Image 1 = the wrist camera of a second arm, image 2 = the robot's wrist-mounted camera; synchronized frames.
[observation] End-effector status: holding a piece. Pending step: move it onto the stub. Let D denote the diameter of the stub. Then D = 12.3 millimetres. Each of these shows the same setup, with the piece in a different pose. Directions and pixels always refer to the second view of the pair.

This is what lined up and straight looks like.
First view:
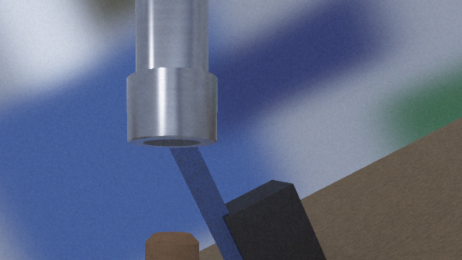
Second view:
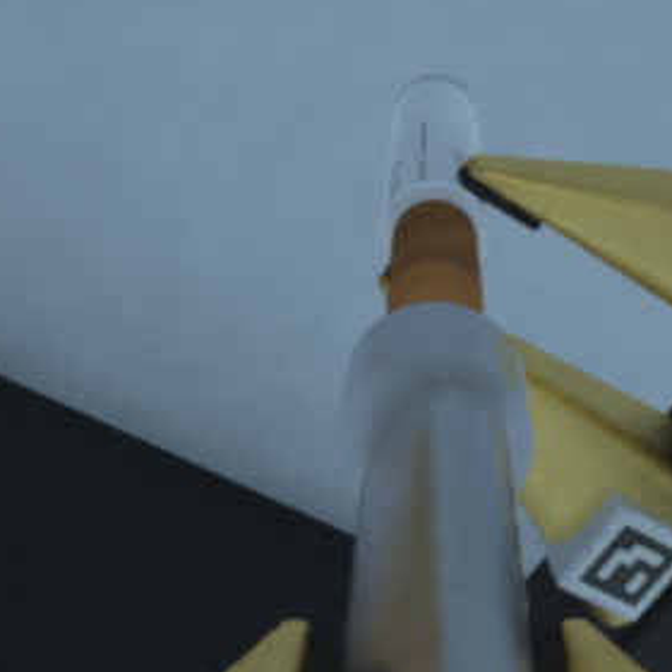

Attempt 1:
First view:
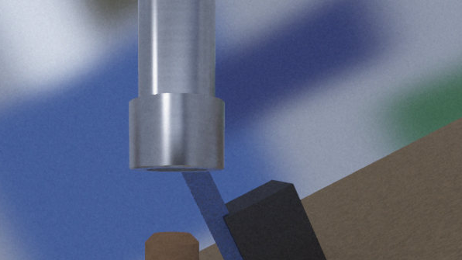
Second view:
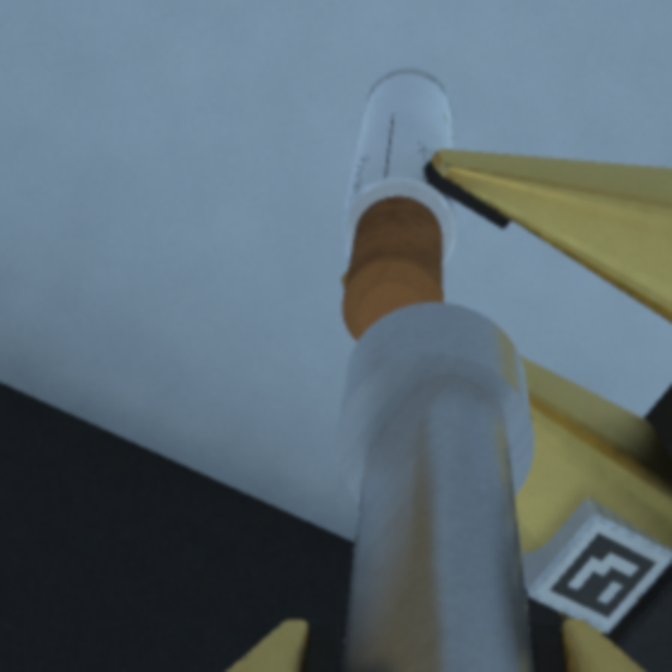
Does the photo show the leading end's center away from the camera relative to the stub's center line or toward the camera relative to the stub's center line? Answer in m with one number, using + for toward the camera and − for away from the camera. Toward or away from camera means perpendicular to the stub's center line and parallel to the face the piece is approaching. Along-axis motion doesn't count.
-0.0023
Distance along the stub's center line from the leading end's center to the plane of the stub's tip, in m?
0.0139 m

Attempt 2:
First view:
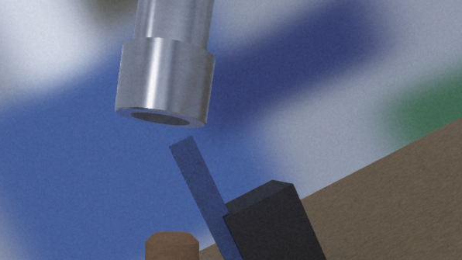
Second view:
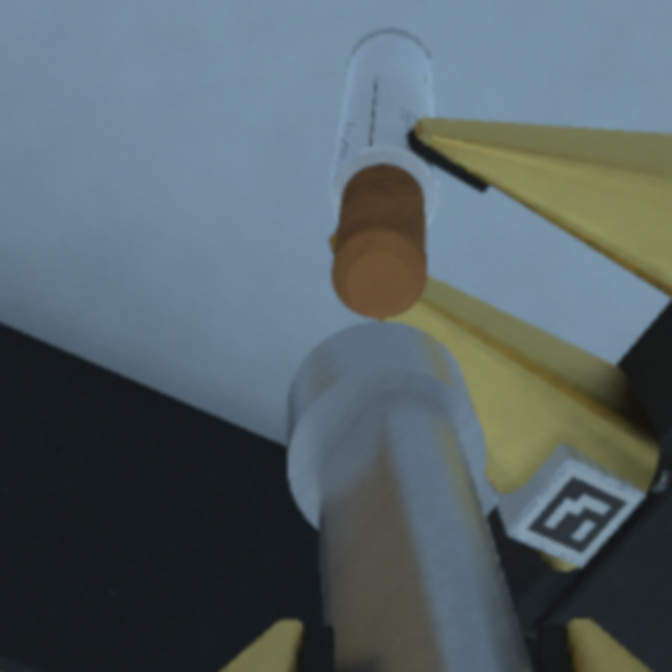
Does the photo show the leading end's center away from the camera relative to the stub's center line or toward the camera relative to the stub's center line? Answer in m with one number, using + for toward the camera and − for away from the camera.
-0.0034
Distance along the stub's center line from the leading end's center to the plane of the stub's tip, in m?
0.0249 m

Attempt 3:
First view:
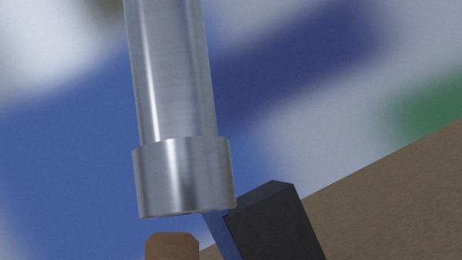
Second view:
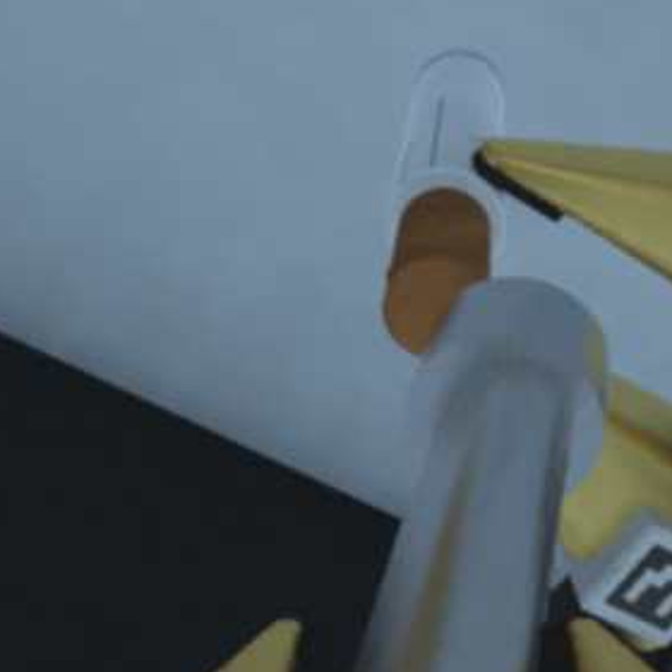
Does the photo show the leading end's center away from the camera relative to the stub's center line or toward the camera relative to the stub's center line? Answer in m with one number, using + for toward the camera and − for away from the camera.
-0.0024
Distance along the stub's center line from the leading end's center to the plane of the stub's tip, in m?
0.0048 m

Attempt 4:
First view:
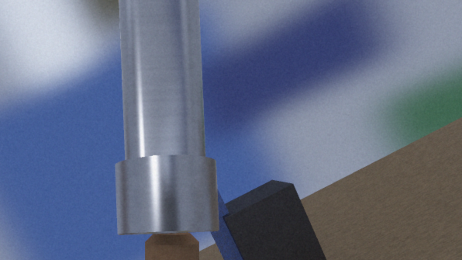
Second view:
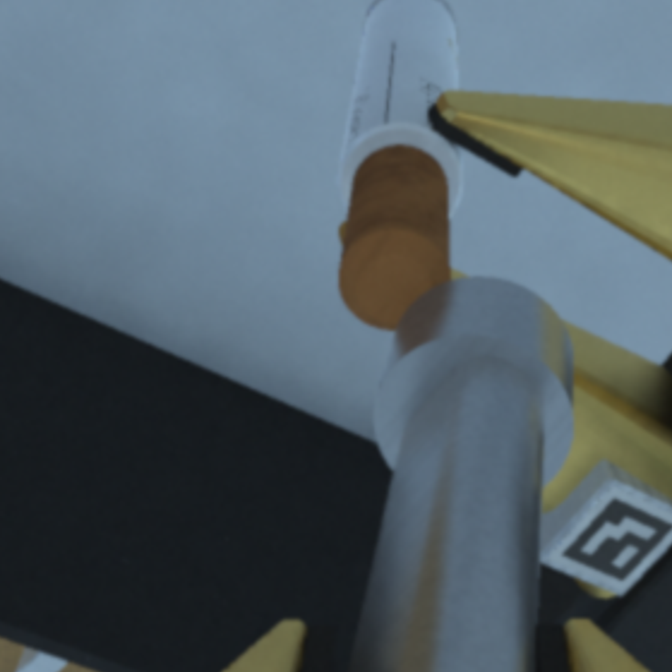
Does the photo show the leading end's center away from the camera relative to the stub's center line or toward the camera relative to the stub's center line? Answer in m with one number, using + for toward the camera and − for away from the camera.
-0.0078
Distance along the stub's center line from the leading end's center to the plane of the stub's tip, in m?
0.0011 m

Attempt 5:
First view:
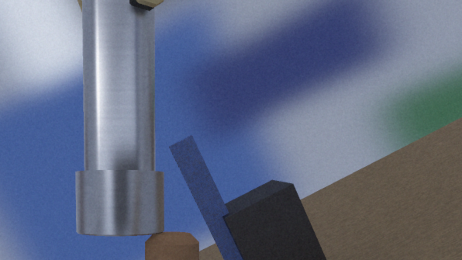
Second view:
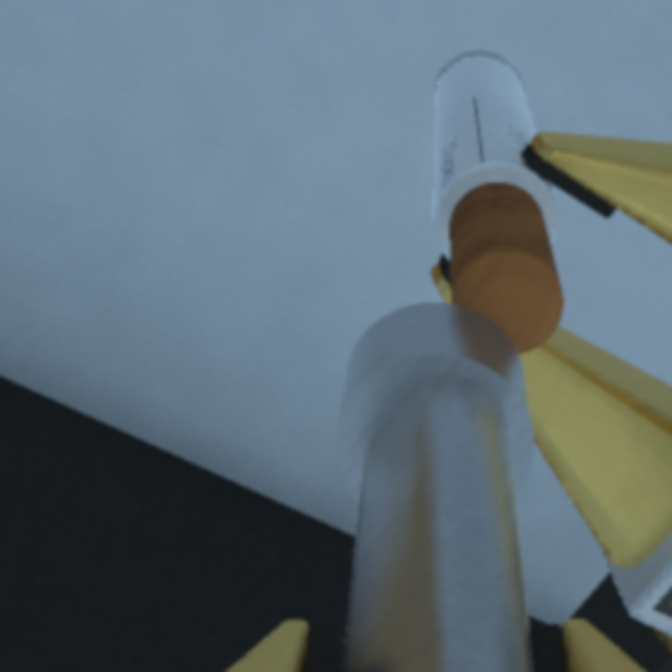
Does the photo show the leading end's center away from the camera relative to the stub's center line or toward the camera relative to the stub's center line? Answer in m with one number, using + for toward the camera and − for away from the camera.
-0.0081
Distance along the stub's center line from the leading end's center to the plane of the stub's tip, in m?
0.0002 m
